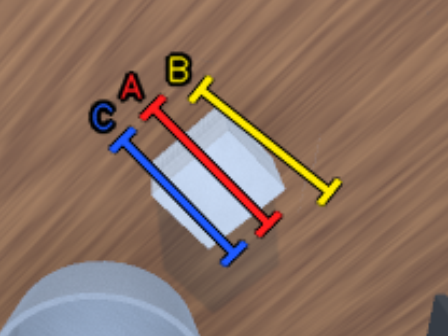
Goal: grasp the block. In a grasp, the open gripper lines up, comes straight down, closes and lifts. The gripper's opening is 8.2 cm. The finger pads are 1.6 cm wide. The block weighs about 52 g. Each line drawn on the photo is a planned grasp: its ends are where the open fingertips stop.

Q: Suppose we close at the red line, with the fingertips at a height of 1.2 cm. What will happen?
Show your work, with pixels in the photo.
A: Open fingertips: (152, 107) and (268, 224)
Way in: clear.
The fingers overlap it by 2.3 cm from their tips.
Width at the pads: 3.7 cm
Once gripped, the pads press on it head-on.
Weight: about 52 g
Center of mass: (214, 175), 0.1 cm horizontally from the middle of where it's gripped
The pads can hold that.
Answer: It's held firmly, and lifts cleanly.
